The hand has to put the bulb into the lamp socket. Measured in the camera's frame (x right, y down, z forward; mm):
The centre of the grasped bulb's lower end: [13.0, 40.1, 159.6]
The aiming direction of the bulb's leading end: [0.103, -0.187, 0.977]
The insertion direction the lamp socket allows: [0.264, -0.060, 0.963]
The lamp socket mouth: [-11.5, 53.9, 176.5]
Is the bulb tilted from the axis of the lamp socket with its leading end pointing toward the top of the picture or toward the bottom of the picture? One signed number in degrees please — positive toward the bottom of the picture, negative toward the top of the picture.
-7
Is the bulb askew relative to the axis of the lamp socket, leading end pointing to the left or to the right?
Left
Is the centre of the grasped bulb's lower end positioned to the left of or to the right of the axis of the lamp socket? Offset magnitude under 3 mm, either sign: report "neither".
Right
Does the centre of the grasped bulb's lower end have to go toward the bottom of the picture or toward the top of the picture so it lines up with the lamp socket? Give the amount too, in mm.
Down, 14.8 mm
